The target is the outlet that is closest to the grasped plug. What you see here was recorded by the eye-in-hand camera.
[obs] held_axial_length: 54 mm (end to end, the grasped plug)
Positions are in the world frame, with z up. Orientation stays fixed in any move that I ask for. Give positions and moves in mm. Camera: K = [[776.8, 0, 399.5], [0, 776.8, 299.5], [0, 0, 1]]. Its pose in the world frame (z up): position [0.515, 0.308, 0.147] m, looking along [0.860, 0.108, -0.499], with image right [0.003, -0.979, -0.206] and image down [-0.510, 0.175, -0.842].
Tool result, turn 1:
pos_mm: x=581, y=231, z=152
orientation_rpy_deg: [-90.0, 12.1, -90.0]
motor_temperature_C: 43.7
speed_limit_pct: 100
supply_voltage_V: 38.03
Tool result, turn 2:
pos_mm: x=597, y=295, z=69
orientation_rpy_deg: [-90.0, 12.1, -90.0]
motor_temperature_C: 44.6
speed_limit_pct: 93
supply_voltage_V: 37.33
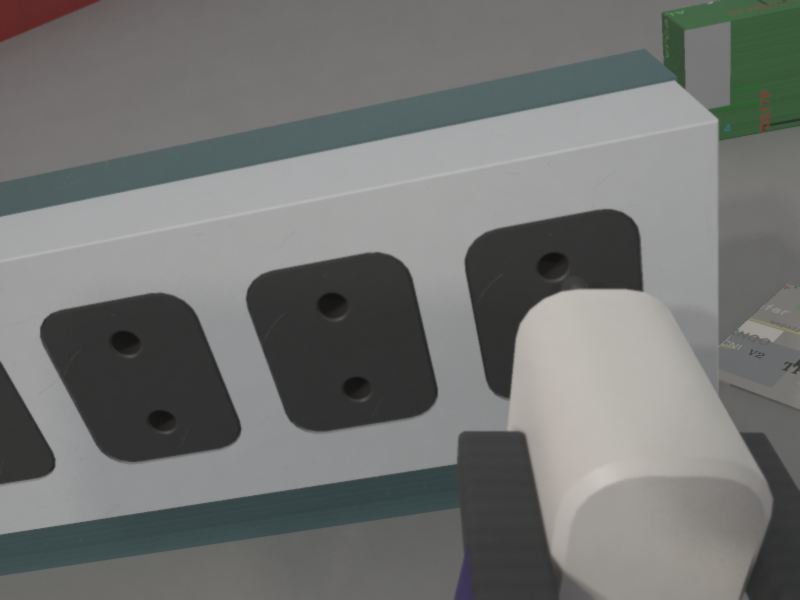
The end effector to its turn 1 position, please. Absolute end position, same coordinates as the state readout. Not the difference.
x=581, y=231, z=152

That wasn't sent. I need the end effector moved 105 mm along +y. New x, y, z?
x=597, y=400, z=69

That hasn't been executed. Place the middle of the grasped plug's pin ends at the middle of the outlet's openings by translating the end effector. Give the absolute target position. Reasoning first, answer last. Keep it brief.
Now at x=597, y=295, z=69
Move by x=7, y=0, z=0
x: 597 + 7 = 604
y: 295 + 0 = 295
z: 69 + 0 = 69
Answer: x=604, y=295, z=69
